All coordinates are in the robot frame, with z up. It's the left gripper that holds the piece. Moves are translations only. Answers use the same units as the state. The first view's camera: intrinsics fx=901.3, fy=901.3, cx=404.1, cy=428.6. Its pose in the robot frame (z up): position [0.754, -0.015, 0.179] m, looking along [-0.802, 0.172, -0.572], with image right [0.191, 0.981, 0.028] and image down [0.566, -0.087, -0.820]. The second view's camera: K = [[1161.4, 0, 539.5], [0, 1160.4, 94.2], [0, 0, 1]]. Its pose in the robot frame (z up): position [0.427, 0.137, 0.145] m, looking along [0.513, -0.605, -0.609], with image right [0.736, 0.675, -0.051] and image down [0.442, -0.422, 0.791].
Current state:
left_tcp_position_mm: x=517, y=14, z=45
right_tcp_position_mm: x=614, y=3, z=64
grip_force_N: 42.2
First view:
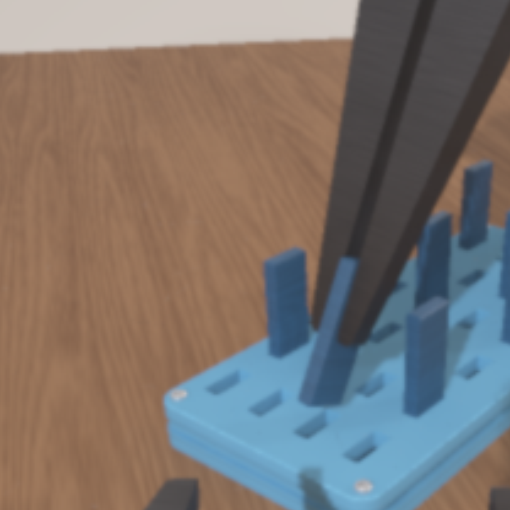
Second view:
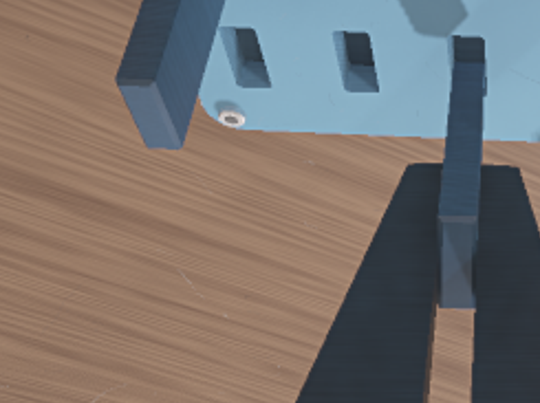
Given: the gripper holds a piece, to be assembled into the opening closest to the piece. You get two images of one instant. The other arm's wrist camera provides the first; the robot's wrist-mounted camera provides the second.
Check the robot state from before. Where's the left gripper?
x=517, y=14, z=45
